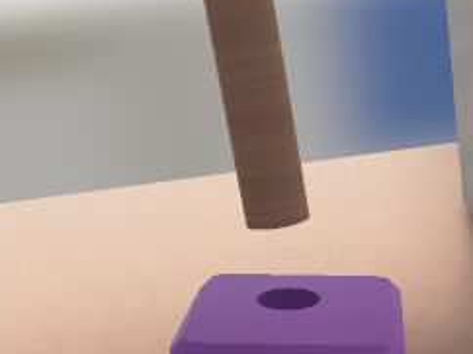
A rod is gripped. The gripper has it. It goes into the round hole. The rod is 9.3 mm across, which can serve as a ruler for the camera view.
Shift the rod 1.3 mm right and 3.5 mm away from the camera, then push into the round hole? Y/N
No. Tilt the rod's rear end 9° right and 3° towards the camera, pivoting on its leading end. Then make that move, and guide it straight in.

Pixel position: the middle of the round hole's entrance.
(288, 298)

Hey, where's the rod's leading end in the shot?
(278, 221)

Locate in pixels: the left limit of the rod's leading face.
(246, 226)

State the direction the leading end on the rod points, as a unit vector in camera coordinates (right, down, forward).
[0.13, 0.94, 0.31]

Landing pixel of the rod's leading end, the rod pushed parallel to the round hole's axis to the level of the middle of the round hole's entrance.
(279, 307)
